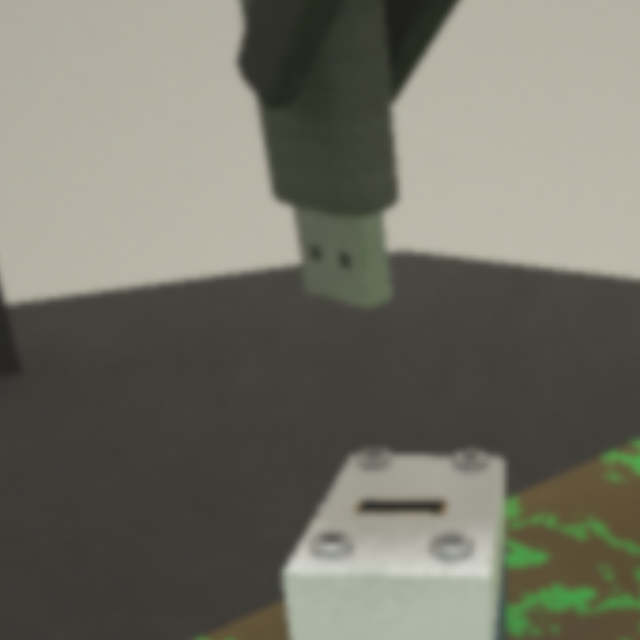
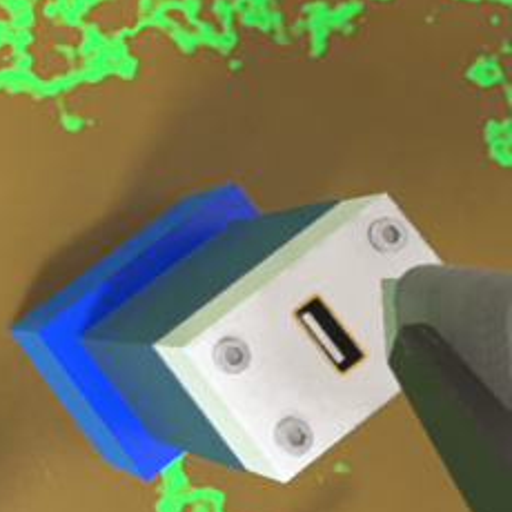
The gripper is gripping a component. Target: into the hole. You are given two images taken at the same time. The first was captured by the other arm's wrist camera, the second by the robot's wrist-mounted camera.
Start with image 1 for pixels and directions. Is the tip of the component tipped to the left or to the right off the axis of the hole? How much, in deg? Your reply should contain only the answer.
right, 3°
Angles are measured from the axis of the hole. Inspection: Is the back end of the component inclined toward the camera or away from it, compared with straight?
The back end is inclined 10° toward the camera.
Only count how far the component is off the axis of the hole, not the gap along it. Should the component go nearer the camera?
No
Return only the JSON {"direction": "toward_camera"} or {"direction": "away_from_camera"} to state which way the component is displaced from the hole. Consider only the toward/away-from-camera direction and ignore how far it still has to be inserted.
{"direction": "toward_camera"}
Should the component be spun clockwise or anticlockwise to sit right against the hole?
anticlockwise
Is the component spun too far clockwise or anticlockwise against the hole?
clockwise
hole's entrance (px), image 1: [401, 506]
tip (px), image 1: [348, 295]
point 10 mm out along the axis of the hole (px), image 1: [398, 443]
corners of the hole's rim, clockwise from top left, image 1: [363, 499], [445, 501], [441, 514], [357, 512]
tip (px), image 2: [399, 320]
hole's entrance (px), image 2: [329, 334]
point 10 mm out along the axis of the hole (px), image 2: [359, 335]
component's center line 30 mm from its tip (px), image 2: [502, 346]
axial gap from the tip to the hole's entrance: 31.5 mm
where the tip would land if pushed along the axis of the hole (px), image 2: [297, 319]
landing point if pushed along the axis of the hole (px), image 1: [364, 513]
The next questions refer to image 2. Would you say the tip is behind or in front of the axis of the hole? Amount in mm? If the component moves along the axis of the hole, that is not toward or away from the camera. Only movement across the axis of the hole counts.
in front, 5.4 mm
